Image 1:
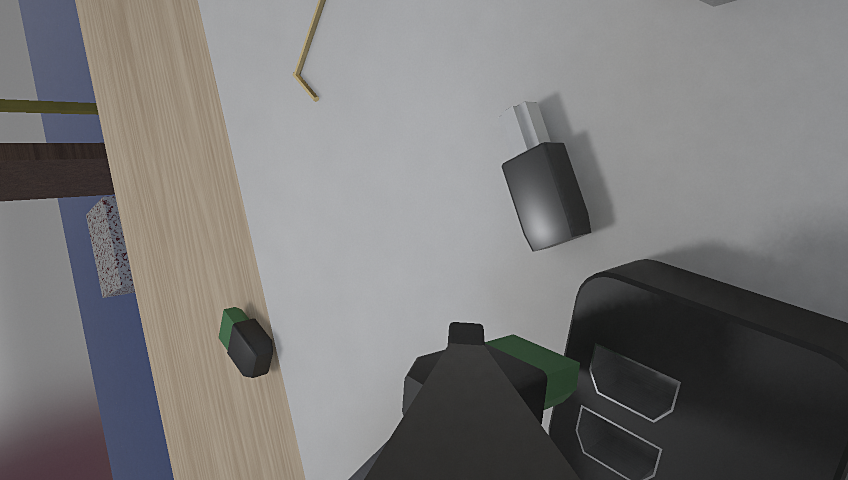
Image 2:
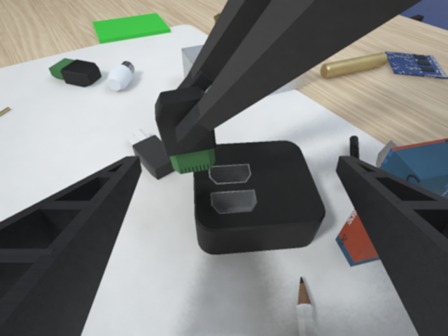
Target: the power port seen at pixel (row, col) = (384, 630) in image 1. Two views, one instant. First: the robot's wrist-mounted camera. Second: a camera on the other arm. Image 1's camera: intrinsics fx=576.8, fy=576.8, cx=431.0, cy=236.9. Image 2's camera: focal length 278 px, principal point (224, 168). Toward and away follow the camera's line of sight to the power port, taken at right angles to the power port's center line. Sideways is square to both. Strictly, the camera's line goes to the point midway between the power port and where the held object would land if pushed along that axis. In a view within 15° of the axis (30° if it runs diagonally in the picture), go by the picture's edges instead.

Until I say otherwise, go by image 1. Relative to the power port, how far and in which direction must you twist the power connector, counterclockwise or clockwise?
Twist it 5° clockwise.
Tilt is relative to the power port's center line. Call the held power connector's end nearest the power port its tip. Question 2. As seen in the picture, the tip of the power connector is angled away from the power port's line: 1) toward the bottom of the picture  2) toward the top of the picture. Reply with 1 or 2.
1
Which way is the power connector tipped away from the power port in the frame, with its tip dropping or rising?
dropping
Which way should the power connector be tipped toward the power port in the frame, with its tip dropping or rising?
rising
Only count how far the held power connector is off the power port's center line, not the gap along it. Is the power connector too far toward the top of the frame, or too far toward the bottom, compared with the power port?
Too far toward the top
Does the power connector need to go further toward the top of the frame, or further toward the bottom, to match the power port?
Further toward the bottom
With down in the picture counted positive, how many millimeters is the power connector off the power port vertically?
-13.8 mm
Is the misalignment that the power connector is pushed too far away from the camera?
Yes
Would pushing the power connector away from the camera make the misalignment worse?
Yes
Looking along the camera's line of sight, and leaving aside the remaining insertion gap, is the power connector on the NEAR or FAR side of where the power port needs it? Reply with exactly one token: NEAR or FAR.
FAR
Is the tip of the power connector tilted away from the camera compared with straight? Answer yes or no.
no
